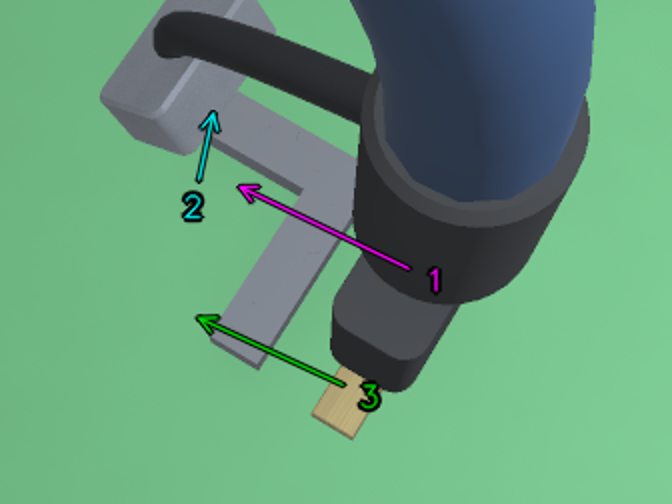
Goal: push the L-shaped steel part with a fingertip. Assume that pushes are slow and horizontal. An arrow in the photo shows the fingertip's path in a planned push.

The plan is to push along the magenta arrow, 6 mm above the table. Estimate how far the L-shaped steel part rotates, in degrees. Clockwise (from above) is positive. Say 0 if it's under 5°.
0
